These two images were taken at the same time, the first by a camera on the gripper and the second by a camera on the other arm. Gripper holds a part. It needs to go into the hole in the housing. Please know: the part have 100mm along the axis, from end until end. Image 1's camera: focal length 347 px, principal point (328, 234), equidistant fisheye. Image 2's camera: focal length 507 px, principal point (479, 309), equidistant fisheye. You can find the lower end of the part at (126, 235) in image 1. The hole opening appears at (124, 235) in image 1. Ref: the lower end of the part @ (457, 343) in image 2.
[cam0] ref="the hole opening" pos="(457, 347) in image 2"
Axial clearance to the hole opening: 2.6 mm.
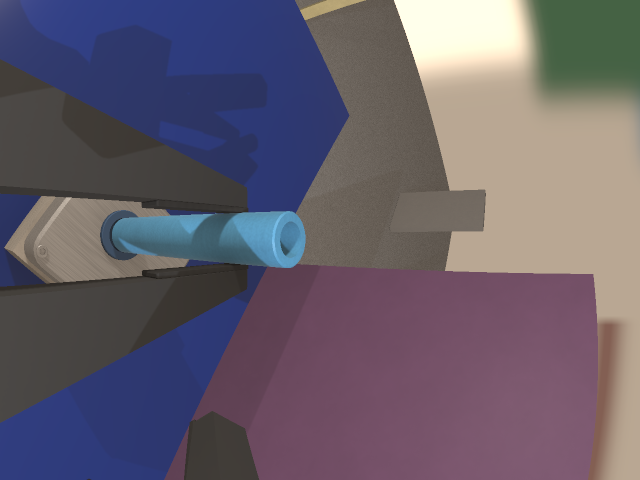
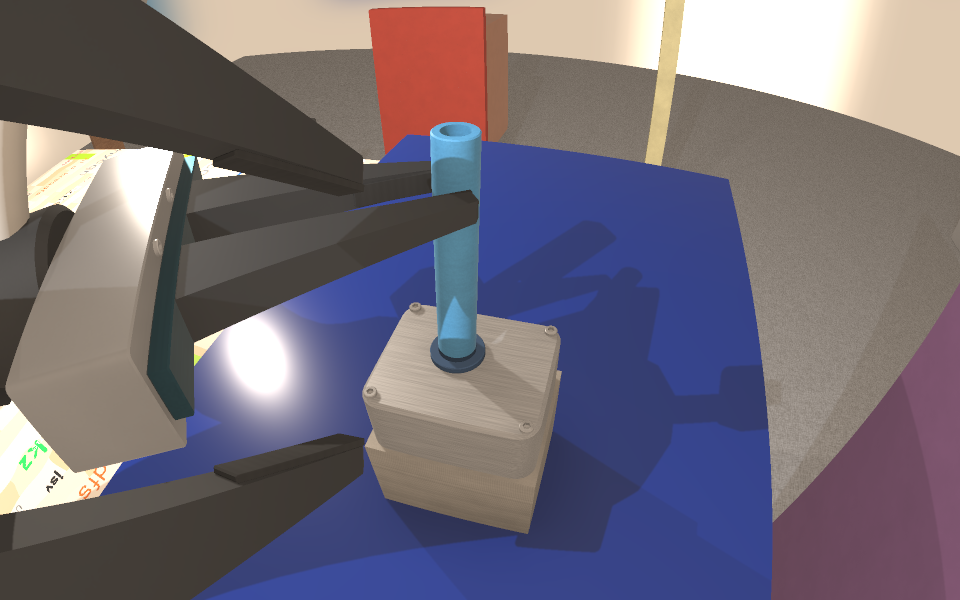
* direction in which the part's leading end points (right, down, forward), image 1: [-0.88, -0.01, 0.48]
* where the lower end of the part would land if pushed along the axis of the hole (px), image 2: (457, 347)
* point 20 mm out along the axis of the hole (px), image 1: (142, 235)

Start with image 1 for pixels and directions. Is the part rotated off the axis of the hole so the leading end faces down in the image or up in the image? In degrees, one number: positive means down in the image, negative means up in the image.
-1
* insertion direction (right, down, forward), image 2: [0.02, 0.73, 0.68]
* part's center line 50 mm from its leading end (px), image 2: (456, 253)
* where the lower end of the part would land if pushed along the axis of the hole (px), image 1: (124, 235)

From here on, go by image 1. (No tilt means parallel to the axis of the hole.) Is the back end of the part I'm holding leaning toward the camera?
No.

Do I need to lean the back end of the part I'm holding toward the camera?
Yes.
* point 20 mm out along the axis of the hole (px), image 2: (454, 315)
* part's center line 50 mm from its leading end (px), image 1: (185, 236)
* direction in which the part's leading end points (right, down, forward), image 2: [-0.02, 0.74, 0.68]

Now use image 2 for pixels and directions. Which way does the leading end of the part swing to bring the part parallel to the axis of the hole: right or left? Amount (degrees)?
right, 3 degrees

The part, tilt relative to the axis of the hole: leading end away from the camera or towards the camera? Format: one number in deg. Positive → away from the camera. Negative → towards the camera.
0
